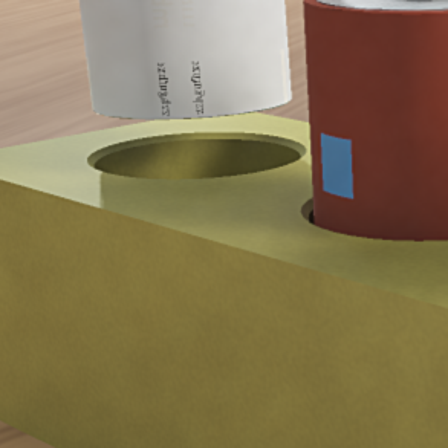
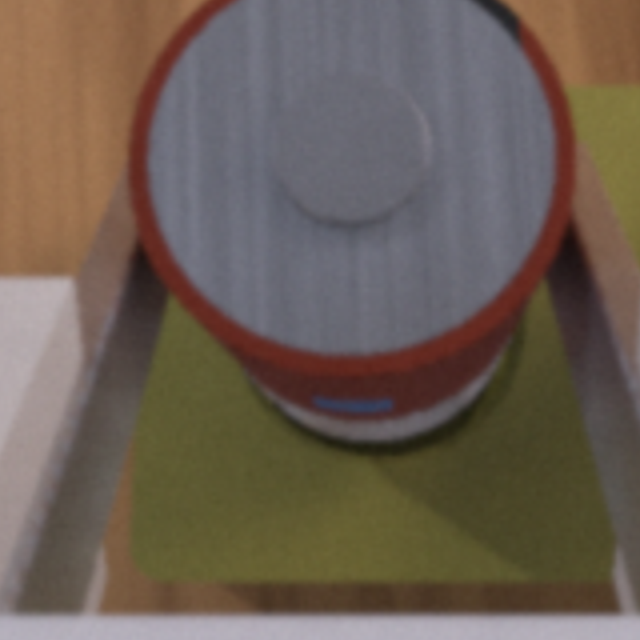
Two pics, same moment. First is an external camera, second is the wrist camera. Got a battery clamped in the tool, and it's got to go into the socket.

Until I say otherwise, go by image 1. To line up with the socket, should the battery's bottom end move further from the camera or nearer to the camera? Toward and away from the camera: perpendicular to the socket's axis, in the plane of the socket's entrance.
Nearer

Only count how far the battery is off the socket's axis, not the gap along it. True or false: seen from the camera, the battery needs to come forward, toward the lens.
True

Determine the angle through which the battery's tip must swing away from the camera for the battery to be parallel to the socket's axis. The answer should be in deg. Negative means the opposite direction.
1.9

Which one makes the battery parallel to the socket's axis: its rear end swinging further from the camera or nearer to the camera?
Nearer

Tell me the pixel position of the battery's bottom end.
(192, 104)

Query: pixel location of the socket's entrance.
(198, 153)

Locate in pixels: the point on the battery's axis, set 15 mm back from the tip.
(183, 11)

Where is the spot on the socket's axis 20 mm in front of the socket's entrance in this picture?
(187, 32)

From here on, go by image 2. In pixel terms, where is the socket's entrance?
(379, 315)

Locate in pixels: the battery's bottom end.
(372, 300)

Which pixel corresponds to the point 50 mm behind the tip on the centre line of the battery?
(356, 191)

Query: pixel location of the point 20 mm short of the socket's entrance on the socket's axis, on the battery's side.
(382, 286)

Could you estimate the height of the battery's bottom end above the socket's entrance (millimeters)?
8.1 mm

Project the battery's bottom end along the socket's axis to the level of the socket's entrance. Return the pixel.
(371, 311)

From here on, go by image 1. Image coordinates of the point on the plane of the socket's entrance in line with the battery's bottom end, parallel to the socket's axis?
(196, 152)
